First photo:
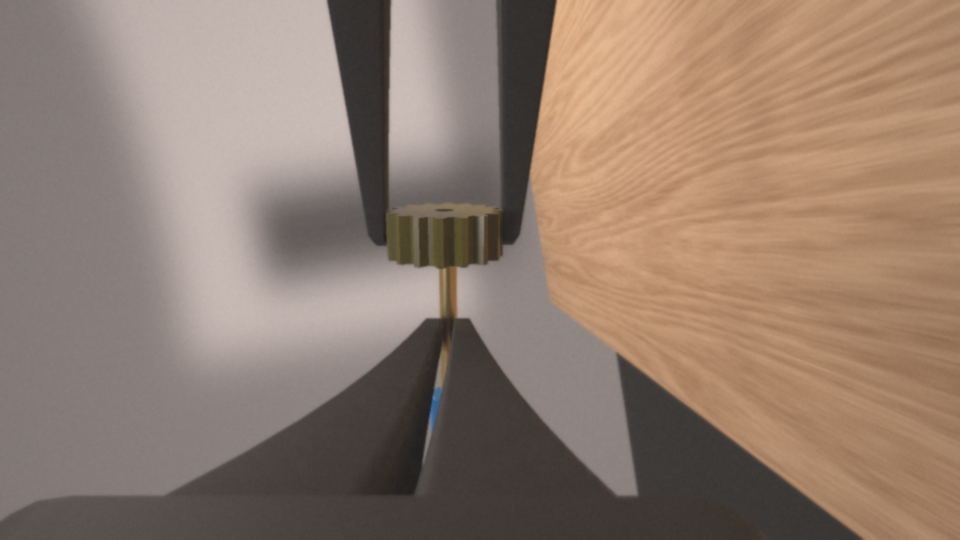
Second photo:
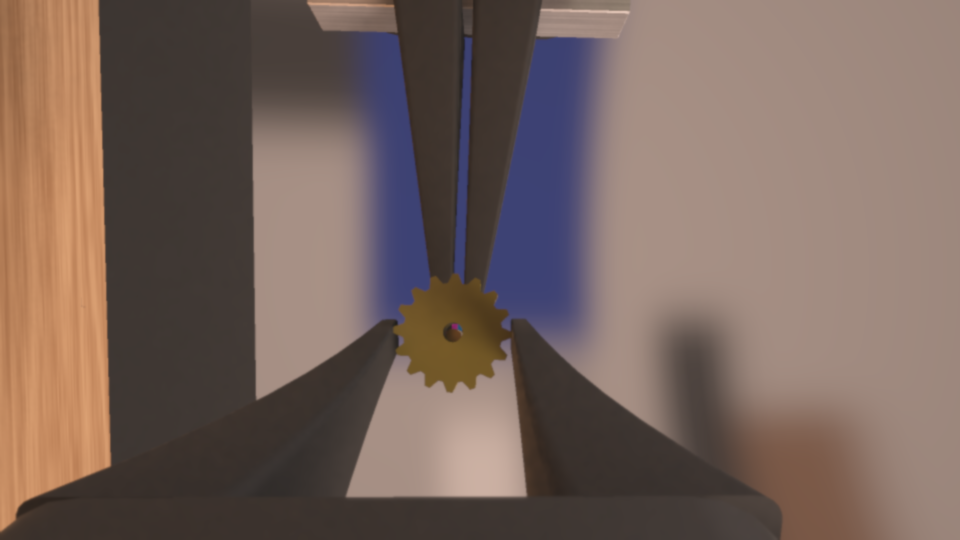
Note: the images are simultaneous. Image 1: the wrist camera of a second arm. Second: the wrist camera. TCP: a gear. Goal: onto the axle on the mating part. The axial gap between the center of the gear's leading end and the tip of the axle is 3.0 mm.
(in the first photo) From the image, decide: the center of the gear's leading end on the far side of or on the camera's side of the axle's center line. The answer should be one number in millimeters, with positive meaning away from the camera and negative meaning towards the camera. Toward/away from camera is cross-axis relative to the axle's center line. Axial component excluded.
-1

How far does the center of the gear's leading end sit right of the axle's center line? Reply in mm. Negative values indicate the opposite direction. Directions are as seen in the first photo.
-1

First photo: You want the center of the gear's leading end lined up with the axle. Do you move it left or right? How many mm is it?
1 mm right
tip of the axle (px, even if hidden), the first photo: (447, 264)
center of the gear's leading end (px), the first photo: (445, 255)
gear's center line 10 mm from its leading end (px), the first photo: (444, 223)
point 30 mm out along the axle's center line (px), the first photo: (446, 165)
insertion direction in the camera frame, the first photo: [0.00, 0.97, 0.23]
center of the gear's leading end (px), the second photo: (455, 333)
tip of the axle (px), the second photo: (453, 337)
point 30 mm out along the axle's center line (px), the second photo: (447, 336)
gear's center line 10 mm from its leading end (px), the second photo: (453, 332)
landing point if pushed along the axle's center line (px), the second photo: (455, 333)
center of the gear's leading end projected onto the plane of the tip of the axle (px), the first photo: (445, 265)

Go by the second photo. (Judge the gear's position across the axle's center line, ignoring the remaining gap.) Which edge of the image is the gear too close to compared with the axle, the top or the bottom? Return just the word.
top

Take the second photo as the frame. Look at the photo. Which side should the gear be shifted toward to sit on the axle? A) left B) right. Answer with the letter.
A

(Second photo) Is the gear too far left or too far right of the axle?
right
